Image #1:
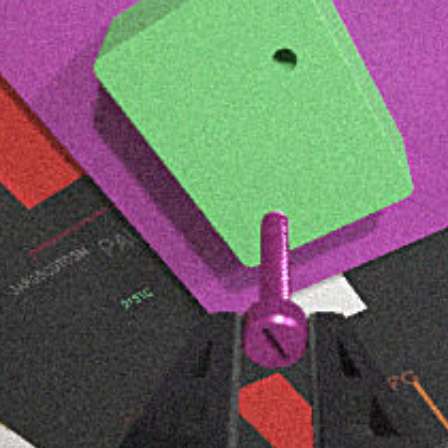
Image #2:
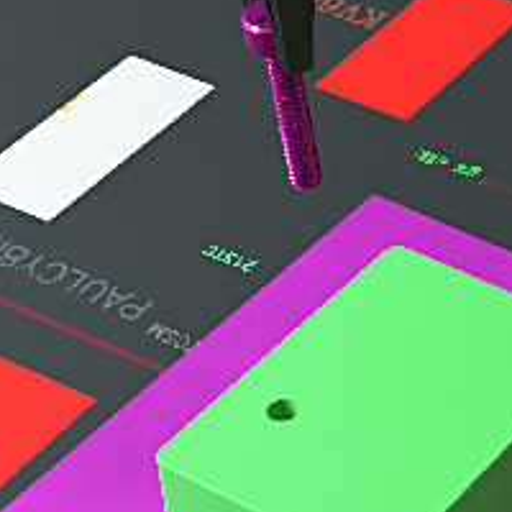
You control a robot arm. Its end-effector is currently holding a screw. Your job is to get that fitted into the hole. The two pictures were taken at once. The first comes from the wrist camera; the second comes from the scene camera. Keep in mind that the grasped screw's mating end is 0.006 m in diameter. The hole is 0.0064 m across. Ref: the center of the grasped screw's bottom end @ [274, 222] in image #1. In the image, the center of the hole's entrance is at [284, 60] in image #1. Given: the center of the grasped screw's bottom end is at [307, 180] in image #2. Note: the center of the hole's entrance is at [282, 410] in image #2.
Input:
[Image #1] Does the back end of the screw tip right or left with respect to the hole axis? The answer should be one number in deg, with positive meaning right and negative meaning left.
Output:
1
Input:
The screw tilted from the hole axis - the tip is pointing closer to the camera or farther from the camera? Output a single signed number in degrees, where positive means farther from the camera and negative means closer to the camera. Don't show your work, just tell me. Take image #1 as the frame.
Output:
4
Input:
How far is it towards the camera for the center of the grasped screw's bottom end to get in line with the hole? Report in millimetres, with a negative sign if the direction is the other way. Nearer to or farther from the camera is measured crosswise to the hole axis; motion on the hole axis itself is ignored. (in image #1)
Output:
9.1
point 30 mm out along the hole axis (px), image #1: [284, 120]
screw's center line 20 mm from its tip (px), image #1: [274, 279]
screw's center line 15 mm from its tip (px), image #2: [294, 117]
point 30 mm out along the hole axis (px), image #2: [269, 295]
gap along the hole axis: 55.9 mm
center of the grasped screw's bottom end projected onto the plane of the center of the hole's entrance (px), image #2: [329, 401]
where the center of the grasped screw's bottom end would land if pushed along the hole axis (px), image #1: [277, 94]
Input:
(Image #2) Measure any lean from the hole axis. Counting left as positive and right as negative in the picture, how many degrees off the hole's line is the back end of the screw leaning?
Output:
4°
